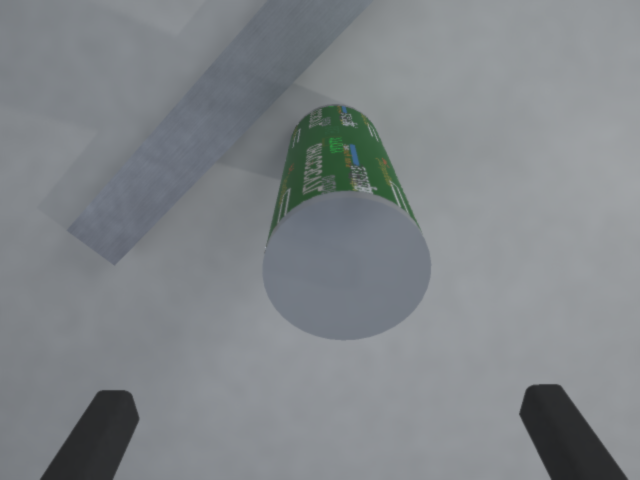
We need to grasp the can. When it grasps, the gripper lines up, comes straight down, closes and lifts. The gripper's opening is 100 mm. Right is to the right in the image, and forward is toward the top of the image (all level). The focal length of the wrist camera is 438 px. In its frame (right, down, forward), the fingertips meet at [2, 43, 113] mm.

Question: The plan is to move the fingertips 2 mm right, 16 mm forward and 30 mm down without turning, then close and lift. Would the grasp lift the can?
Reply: No

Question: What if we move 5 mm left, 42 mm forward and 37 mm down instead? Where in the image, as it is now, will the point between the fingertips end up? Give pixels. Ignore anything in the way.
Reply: [311, 198]

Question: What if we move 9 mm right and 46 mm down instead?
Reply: [351, 299]

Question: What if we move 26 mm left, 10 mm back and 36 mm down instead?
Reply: [249, 339]
